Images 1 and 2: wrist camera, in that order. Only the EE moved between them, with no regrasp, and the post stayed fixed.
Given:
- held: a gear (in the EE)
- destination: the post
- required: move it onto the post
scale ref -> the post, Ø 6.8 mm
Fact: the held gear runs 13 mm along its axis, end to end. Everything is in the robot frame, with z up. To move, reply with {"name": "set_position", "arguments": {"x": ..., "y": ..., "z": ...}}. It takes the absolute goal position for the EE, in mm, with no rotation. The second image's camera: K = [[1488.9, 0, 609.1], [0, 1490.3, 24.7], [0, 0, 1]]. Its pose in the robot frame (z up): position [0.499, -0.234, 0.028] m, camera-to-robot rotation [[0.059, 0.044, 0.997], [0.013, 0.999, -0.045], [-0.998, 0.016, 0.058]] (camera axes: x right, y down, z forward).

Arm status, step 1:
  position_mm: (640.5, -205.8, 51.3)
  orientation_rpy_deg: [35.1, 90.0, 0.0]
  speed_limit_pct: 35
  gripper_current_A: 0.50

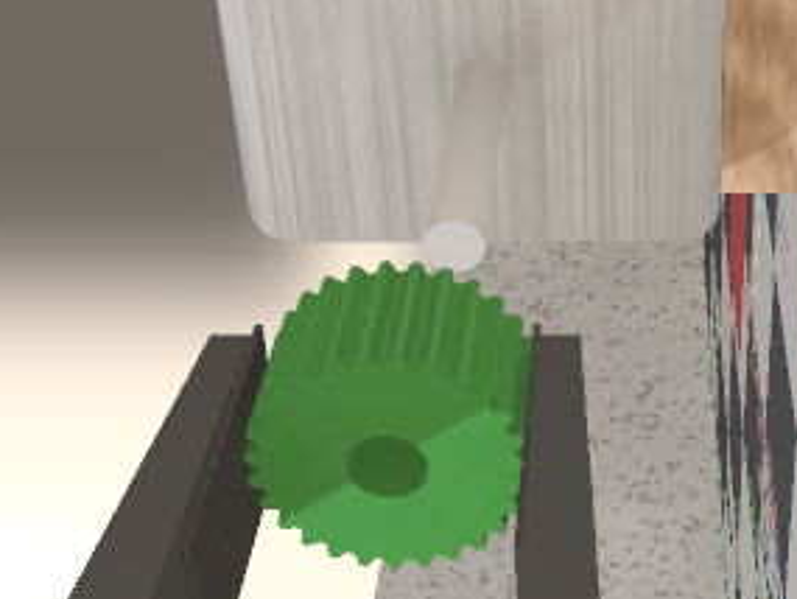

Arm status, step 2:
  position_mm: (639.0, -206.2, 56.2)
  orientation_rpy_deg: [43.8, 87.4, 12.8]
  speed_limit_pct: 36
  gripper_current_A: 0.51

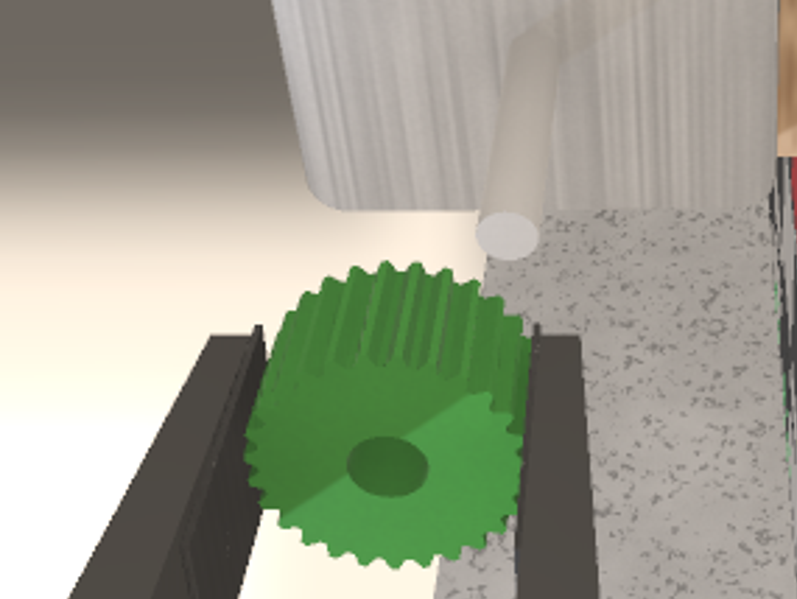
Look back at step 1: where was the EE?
(640.5, -205.8, 51.3)

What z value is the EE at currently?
56.2
